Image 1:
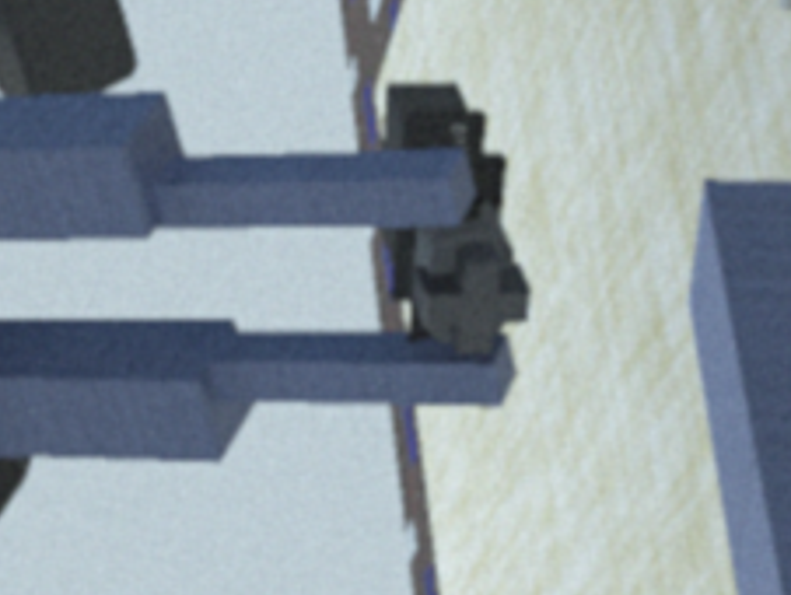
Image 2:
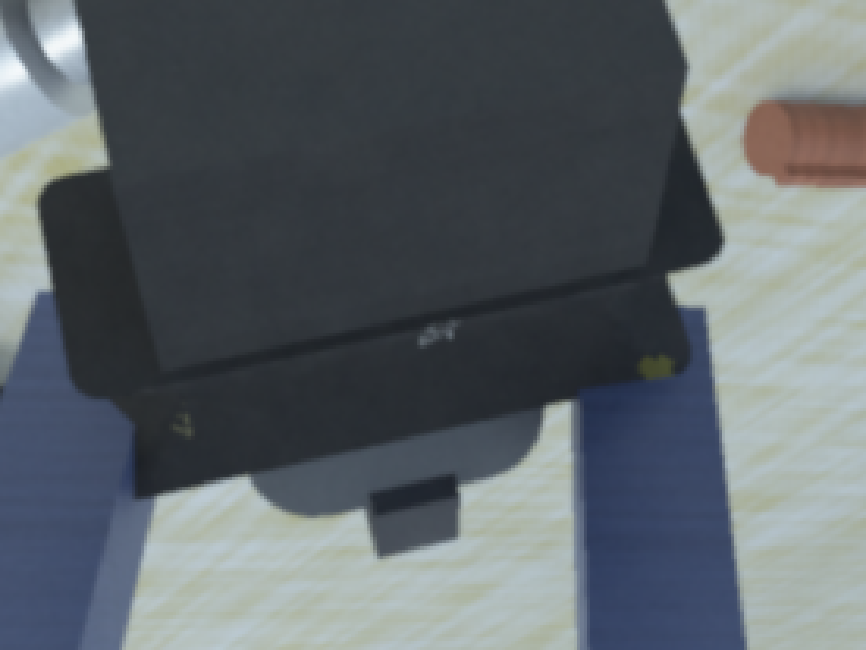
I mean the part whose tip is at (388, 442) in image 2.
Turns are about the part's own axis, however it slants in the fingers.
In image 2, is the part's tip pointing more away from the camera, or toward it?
away
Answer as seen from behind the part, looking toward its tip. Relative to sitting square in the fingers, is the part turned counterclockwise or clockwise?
counterclockwise
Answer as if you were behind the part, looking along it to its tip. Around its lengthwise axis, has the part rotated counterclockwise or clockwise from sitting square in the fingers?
counterclockwise
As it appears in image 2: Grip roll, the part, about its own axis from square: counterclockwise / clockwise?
counterclockwise
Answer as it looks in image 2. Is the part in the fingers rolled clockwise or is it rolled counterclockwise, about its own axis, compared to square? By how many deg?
counterclockwise, 16.1 degrees
